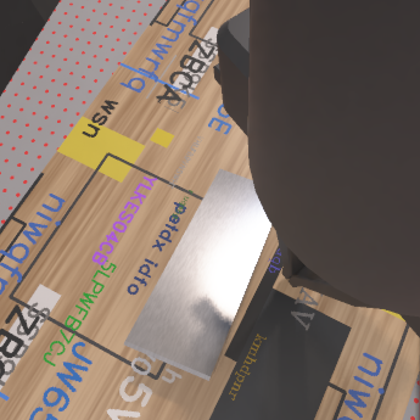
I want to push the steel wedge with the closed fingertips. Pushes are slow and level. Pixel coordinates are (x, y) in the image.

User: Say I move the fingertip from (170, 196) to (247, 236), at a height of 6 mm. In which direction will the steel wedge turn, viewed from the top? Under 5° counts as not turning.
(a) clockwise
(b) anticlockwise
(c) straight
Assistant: a

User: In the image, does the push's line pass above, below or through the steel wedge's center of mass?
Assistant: Above it

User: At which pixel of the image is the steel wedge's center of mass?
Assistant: (205, 285)

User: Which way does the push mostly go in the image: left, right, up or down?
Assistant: right
